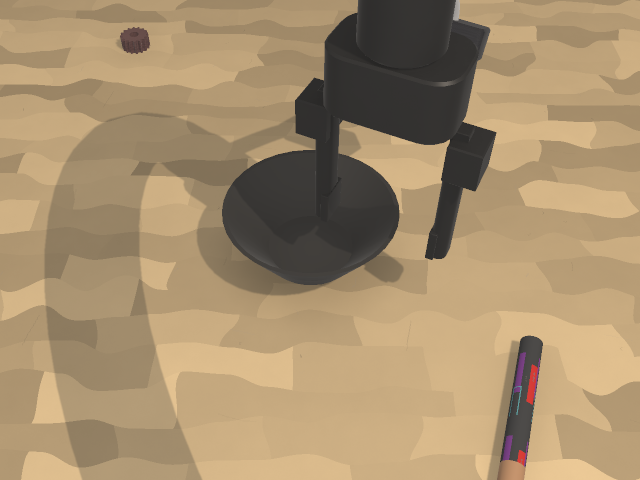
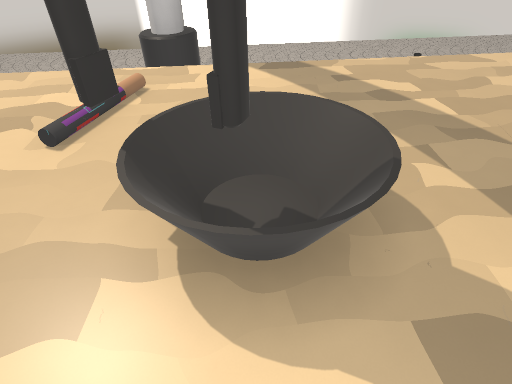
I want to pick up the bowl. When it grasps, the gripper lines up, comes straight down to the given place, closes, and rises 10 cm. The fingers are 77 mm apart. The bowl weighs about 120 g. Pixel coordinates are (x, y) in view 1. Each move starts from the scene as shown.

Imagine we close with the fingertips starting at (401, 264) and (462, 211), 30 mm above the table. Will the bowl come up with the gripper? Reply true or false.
false

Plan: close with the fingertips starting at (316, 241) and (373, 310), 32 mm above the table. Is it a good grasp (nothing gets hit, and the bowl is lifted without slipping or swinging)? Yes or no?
No

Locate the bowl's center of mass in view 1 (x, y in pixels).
(310, 232)
